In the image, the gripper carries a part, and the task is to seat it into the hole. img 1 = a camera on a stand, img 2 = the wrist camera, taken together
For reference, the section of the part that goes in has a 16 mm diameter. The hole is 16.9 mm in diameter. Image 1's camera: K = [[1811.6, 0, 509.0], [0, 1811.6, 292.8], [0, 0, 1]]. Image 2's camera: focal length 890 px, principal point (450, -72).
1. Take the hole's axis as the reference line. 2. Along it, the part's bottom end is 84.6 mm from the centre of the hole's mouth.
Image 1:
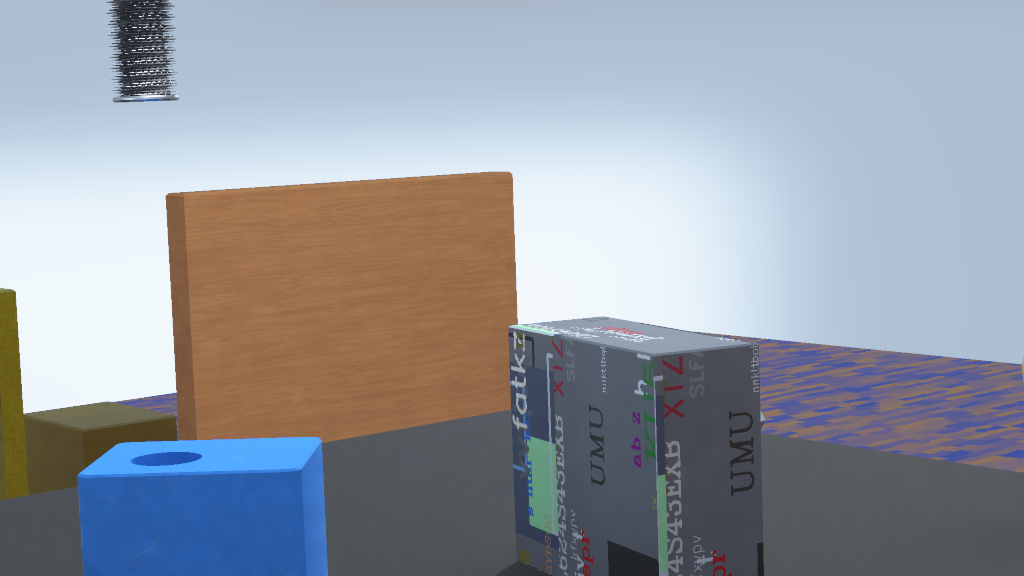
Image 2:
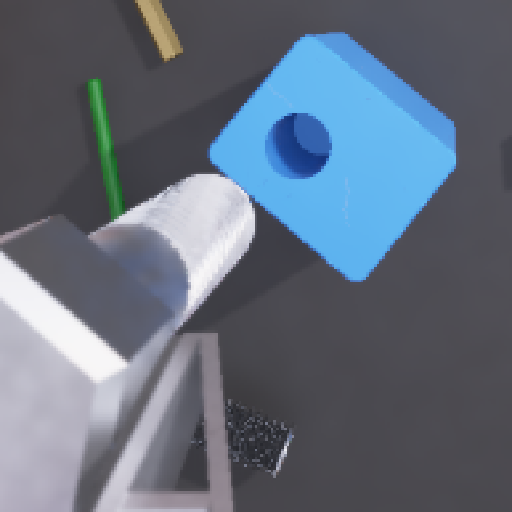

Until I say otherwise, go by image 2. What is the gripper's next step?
It's lined up and straight, so guide it straight in.
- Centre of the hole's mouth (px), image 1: (166, 458)
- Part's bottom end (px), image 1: (146, 101)
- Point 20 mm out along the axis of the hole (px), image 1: (161, 375)
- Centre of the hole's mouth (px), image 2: (298, 146)
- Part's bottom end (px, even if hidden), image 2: (207, 221)
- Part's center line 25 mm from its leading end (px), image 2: (156, 264)
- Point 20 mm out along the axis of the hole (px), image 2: (283, 158)
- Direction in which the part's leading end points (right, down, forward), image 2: [0.00, 0.10, 0.99]
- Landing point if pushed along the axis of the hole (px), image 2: (297, 147)
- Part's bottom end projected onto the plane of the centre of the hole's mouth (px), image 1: (166, 458)
